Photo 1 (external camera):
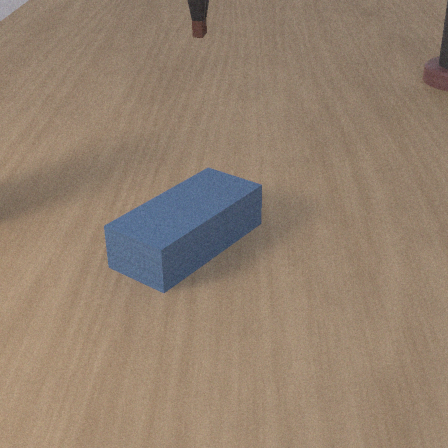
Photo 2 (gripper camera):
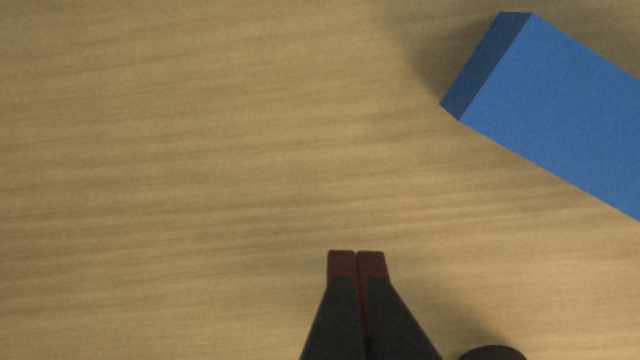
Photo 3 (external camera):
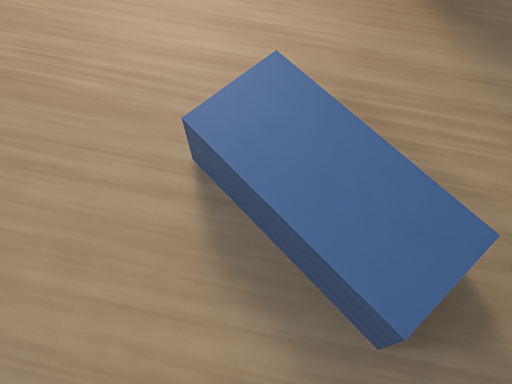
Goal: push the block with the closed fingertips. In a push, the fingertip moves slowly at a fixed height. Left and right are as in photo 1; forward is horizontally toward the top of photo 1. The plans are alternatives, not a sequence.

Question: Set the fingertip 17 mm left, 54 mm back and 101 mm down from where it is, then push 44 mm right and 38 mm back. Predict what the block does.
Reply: It slides, and turns clockwise by about 35° (seen from above).

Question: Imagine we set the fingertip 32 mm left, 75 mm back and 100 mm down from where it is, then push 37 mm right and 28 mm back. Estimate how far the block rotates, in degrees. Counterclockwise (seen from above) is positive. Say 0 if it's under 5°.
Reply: -27

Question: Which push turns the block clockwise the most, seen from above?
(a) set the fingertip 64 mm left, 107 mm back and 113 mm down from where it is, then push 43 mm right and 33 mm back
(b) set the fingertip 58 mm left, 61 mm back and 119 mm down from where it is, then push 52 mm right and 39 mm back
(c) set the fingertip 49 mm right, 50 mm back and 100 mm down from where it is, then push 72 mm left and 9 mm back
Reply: (b)

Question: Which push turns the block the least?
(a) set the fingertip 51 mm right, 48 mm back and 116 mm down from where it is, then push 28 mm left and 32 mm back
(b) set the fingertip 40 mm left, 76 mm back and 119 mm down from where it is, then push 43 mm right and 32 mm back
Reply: (a)

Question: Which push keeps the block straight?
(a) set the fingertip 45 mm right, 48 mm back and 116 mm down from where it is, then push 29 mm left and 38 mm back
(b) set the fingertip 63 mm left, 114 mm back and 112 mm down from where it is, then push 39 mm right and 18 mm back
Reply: (a)

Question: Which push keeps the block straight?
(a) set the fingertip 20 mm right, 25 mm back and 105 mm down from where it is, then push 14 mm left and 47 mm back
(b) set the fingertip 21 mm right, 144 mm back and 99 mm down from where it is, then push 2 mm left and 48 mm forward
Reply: (a)

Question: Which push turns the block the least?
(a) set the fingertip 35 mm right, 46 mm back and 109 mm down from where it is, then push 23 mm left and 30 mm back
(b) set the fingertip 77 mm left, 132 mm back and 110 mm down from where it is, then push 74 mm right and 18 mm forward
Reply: (a)
